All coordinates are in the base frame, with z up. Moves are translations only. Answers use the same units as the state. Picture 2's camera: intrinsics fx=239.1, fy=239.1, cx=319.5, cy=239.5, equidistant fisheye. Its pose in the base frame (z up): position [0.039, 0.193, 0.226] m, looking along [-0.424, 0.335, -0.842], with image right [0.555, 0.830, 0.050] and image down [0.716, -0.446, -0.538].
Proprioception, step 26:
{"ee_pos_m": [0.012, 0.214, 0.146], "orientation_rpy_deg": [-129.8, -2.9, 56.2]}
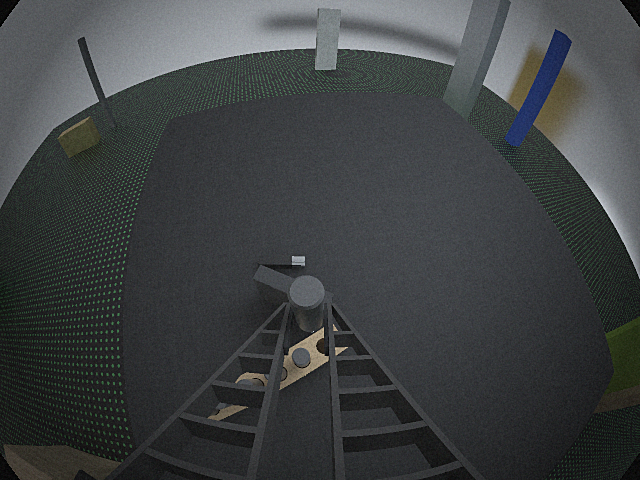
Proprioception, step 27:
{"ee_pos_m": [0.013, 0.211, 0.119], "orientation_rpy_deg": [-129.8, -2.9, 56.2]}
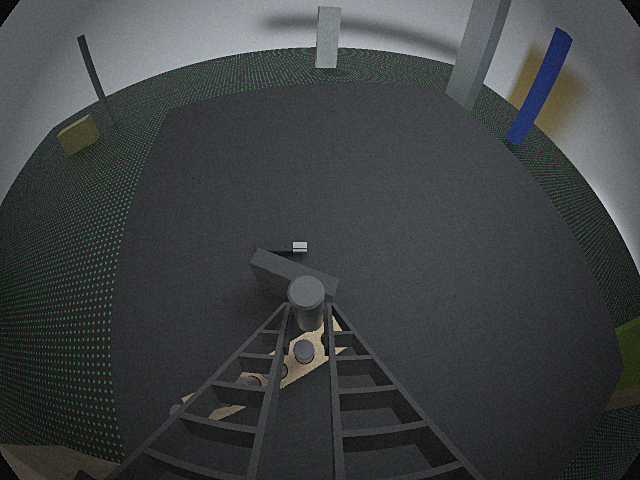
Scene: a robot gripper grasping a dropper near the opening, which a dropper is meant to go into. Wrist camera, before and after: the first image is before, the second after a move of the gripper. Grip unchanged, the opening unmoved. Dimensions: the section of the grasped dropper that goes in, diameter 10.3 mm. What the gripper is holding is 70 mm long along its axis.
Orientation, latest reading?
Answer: [-129.8, -2.9, 56.2]
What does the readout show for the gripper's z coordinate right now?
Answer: 0.119 m
